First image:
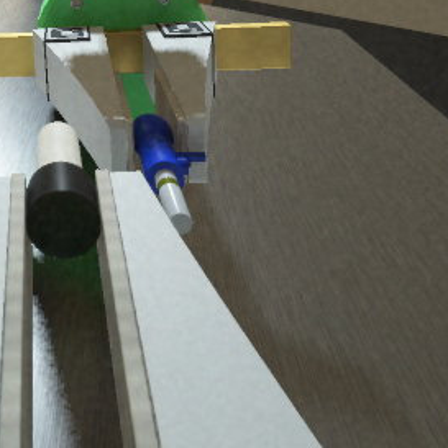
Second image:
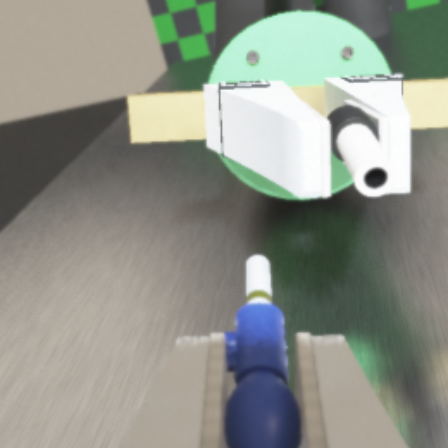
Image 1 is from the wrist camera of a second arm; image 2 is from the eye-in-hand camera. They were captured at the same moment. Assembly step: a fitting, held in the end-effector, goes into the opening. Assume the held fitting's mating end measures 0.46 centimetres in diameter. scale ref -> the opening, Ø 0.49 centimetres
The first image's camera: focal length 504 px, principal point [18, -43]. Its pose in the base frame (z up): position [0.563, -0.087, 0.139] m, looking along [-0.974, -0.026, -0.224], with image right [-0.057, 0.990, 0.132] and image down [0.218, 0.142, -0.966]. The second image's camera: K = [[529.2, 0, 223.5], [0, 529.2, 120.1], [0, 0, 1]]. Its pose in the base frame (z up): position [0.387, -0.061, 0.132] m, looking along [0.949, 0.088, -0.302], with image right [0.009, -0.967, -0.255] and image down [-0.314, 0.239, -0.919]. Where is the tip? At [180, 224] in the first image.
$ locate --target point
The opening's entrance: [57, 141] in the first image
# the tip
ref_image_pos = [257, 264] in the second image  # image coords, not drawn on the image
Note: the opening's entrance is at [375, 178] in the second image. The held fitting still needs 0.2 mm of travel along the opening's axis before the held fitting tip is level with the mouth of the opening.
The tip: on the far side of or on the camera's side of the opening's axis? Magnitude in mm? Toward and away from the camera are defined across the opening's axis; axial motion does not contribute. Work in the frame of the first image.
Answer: 22.3 mm to the far side
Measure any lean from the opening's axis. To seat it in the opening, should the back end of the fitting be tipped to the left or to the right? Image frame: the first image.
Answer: left
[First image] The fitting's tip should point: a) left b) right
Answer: b
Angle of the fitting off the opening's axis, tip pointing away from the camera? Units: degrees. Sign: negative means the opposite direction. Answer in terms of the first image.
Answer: -1
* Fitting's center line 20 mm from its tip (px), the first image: [161, 167]
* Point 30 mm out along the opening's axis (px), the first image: [54, 80]
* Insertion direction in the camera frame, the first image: [-0.05, 0.14, -0.99]
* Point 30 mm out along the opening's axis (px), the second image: [437, 286]
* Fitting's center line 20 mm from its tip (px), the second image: [260, 342]
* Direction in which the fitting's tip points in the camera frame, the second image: [0.04, -0.39, 0.92]
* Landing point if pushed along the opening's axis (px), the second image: [257, 263]
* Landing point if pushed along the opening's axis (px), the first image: [180, 224]
